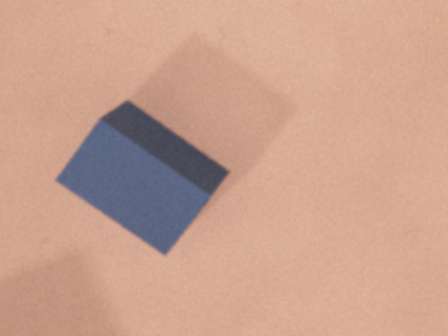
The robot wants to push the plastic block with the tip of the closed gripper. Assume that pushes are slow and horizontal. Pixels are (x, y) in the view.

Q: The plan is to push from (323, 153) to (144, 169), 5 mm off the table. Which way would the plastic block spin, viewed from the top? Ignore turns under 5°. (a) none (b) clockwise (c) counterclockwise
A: b
